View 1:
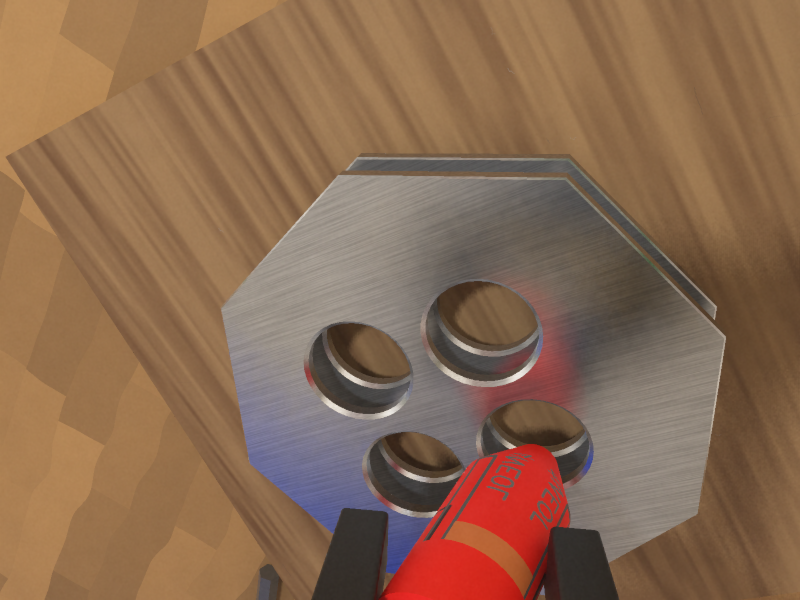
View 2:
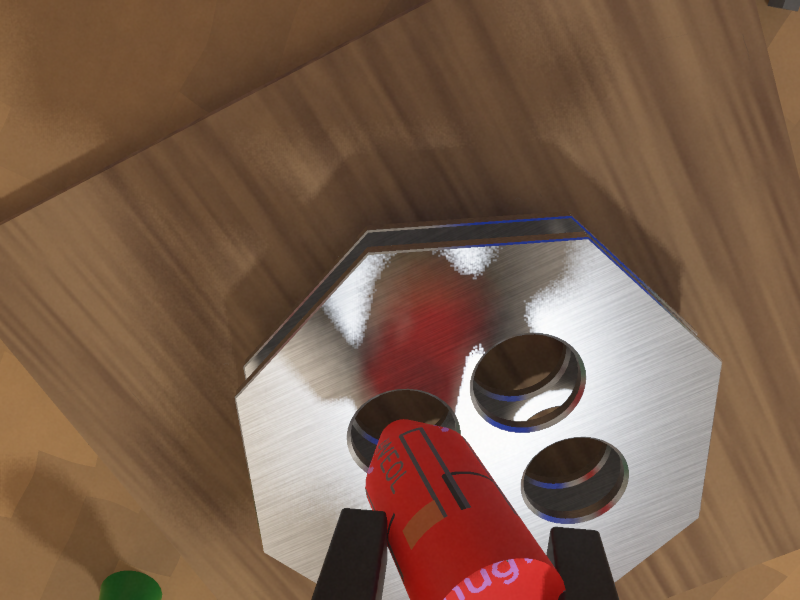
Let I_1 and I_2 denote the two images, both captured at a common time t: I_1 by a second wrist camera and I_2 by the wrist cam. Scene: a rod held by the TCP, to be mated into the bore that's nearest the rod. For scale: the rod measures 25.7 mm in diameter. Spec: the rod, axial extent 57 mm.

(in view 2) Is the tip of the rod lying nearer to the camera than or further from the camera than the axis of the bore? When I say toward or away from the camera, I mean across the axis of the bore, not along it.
nearer
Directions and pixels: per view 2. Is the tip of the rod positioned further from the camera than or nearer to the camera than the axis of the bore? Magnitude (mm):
nearer, 2.0 mm
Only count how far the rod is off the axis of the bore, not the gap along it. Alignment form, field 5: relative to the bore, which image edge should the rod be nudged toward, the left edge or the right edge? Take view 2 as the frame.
Right edge
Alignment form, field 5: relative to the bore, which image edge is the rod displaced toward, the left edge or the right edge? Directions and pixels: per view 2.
Left edge
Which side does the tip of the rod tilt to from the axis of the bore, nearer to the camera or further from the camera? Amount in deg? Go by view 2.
0°
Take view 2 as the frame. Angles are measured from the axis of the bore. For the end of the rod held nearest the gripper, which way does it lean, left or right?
right
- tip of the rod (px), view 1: (536, 462)
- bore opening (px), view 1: (533, 448)
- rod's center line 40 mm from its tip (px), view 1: (469, 581)
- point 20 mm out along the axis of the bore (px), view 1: (526, 504)
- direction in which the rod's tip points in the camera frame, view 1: [0.47, -0.42, 0.77]
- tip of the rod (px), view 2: (400, 437)
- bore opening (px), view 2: (403, 437)
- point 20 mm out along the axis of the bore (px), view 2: (408, 491)
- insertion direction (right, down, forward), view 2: [-0.05, -0.43, 0.90]
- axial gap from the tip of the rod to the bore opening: 2.7 mm
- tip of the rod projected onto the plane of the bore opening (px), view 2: (399, 431)
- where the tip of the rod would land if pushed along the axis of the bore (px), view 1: (537, 455)
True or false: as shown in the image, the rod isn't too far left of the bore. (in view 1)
True
